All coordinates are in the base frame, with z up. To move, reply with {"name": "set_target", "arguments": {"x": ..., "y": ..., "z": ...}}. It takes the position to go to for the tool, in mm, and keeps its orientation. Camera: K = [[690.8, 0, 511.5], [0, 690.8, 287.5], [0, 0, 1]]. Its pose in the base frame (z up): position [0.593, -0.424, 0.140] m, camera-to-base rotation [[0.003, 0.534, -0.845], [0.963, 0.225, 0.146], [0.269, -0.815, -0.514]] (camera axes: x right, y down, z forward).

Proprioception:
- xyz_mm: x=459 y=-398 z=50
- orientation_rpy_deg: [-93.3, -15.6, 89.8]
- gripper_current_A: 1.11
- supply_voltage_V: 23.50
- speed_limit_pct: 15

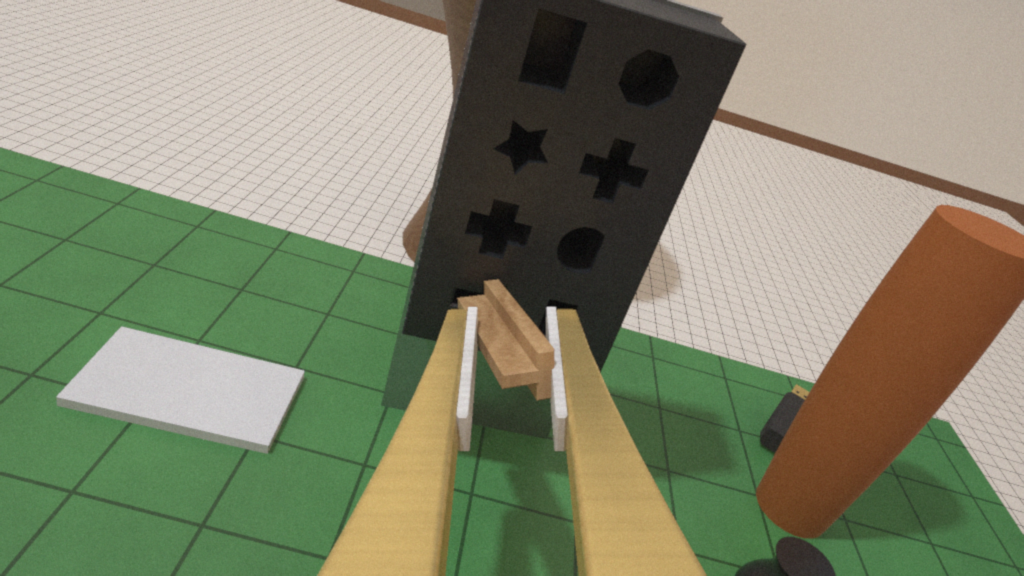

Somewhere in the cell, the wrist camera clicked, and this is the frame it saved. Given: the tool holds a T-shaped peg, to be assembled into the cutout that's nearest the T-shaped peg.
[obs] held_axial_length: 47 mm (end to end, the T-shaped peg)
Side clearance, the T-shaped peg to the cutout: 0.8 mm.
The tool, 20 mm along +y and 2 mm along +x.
{"name": "set_target", "arguments": {"x": 461, "y": -378, "z": 50}}
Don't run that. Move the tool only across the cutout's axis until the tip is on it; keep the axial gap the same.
{"name": "set_target", "arguments": {"x": 459, "y": -398, "z": 47}}
